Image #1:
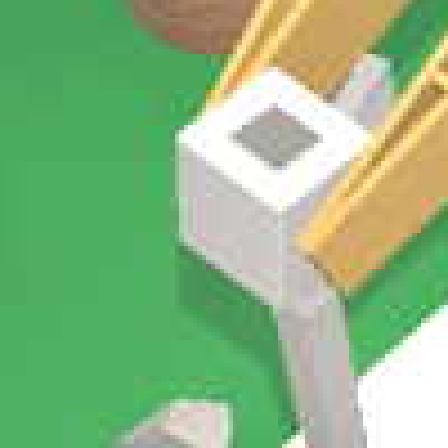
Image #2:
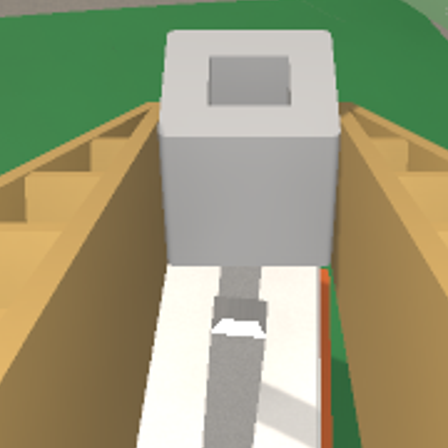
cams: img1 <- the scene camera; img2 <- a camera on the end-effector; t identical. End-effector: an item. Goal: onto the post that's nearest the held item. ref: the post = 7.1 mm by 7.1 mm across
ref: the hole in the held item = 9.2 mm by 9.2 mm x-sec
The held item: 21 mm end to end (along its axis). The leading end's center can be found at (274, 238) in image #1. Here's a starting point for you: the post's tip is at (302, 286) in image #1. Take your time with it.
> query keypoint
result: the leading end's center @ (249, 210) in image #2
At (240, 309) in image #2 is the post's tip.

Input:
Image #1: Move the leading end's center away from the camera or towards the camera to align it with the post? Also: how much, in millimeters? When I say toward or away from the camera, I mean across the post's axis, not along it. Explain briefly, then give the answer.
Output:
Image #1: leading end at (274, 238), post at (302, 286)
Image #2: leading end at (249, 210), post at (240, 309)
Let g be the gap along the axis, d the offset away from image #1's camera, and s the offset to the right in image #1
s ≈ -2.4 mm
In image #1 it looks 7.3 mm out along the axis: 0.63 g + 0.78 d = 7.3
In image #2 it looks 12.3 mm out along the axis: 0.75 g - 0.37 d - 0.55 s = 12.3
Solving: g = 13.8 mm, d = -1.8 mm
=> Away, 1.8 mm
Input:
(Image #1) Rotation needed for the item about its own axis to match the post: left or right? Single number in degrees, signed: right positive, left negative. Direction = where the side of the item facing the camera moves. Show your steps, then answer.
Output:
Across its leading end, its midline runs from (223, 202) to (326, 275)
Matched to the post, that would run from (226, 200) to (323, 277)
So it's rolled about 3° right
=> -3
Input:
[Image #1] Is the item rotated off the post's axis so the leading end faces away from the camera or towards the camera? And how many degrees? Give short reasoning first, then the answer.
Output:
If it were straight, the item would be seen about 40° from end-on
It's seen about 42° from end-on
Its tail end leans 42 - 40 = 2° away from the camera, so its leading end points towards the camera
=> Towards, 2°
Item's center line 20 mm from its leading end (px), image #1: (276, 140)
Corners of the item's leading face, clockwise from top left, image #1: (175, 238), (270, 167), (372, 238), (278, 312)
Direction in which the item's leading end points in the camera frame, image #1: [-0.16, 0.57, 0.81]
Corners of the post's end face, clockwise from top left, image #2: (224, 296), (258, 299), (257, 322), (221, 319)
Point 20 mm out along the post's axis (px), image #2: (252, 184)
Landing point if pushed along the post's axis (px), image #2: (241, 294)
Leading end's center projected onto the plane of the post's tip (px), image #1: (288, 298)
